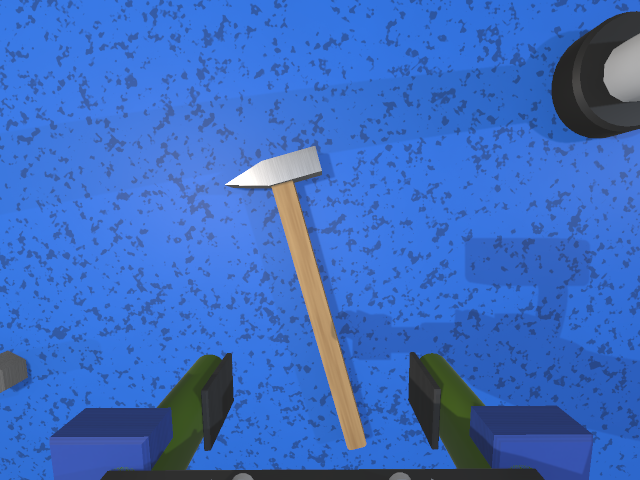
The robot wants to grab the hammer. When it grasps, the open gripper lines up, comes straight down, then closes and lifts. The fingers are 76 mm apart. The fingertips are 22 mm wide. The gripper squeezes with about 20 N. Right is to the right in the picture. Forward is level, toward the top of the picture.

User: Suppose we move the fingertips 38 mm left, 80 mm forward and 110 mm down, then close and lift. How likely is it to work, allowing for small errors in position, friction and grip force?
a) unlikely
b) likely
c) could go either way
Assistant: b
